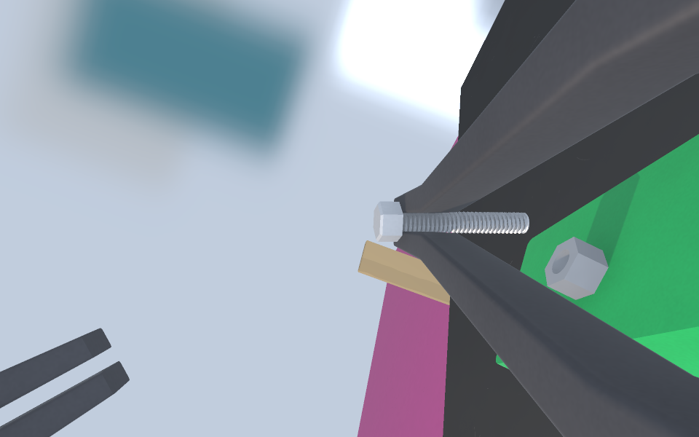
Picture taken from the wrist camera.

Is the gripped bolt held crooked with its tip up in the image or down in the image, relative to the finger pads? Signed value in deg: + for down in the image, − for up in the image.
0
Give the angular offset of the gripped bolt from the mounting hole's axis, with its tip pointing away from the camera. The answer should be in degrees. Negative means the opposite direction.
14
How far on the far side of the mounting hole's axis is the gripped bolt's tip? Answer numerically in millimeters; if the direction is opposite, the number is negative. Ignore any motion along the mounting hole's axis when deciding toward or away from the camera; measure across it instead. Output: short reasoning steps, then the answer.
Tip at x=524, y=223, mounting hole at x=560, y=261
Gap along the axis ≈ 13.4 mm
Pushed straight in, it lands at x=568, y=244
Its miss has a component of 1.8 px farther from the camera
Scale that way ≈ 1.63 px/mm
Offset = 1.8 / 1.63 = 1.1 mm
Answer: 1.1
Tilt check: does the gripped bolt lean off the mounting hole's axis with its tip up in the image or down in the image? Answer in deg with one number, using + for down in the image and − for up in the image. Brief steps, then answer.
Tip at x=524, y=223
30 mm back along its center line: x=419, y=222
If it were straight, that would be at x=426, y=175
The difference has a component of 44.1 px down in the image
At about 3.7 px/mm, that's 44.1 / 3.7 = 11.9 mm
Its rear end leans asin(11.9 / 30) = 23° that way, so its tip points up in the image
Answer: -23
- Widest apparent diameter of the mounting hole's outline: 28 px
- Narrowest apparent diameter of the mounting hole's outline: 12 px
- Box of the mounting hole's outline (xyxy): [552, 249, 569, 273]
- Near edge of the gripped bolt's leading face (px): x=529, y=224
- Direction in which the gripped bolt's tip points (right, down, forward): [0.99, 0.01, 0.15]
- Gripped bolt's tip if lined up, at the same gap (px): x=516, y=240
